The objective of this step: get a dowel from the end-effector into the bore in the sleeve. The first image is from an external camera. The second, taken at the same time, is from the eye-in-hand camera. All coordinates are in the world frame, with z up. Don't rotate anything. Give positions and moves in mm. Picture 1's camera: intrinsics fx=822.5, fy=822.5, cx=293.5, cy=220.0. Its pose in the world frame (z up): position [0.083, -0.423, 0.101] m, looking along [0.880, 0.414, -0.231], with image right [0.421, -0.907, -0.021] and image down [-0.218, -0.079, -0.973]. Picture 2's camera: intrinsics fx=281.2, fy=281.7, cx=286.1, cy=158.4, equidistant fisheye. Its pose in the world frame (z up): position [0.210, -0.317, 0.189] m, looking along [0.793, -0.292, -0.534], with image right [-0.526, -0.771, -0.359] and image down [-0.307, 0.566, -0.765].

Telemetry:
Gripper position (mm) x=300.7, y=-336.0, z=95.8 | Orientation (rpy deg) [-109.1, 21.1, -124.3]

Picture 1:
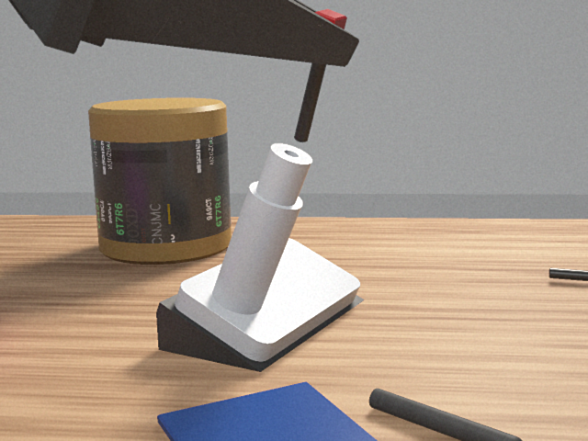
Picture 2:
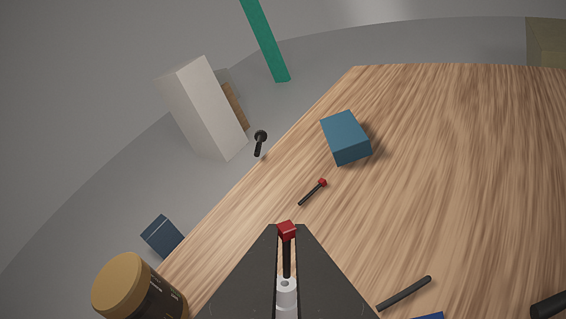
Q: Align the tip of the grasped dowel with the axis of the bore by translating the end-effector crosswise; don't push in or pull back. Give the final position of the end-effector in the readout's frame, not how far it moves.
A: x=300.7, y=-335.0, z=96.3
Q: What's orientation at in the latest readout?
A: [-109.1, 21.1, -124.3]
